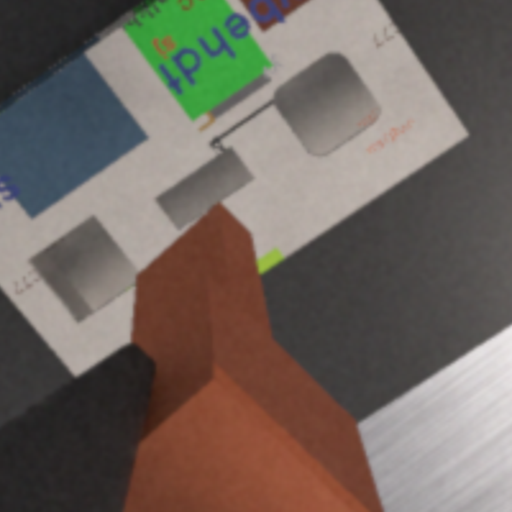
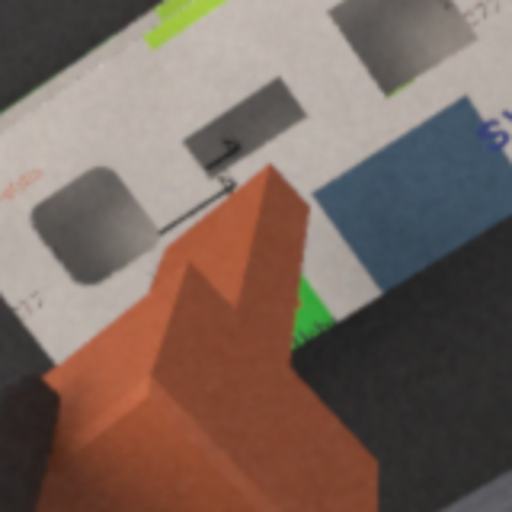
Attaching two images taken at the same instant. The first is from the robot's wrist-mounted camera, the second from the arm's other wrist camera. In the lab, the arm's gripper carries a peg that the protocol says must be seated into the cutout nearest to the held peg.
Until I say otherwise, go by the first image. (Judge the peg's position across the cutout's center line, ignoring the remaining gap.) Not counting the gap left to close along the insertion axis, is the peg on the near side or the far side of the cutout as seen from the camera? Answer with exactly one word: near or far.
near
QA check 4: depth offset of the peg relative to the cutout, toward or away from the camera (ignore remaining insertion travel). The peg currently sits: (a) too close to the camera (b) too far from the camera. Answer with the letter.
a
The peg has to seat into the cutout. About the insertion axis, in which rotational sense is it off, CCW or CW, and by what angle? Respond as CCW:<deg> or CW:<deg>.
CCW:7
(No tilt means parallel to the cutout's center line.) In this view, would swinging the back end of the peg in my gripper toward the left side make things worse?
No
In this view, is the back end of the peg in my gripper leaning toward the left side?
No
